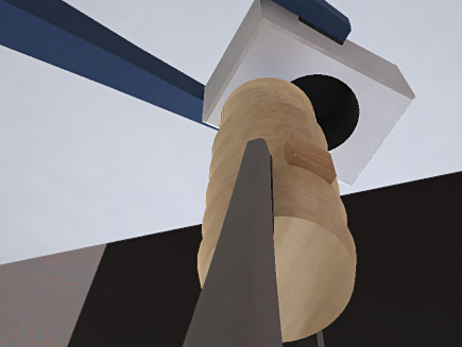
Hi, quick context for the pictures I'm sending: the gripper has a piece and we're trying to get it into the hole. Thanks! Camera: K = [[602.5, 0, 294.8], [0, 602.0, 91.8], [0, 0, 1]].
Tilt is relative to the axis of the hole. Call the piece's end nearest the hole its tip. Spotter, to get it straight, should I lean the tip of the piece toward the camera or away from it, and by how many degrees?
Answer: Toward the camera, 5.9°
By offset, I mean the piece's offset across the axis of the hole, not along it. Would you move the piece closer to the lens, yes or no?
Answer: No
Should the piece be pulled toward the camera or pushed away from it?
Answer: pushed
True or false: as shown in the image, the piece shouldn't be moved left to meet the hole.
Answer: True
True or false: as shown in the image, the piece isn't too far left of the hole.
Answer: False
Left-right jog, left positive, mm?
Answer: -15.1 mm
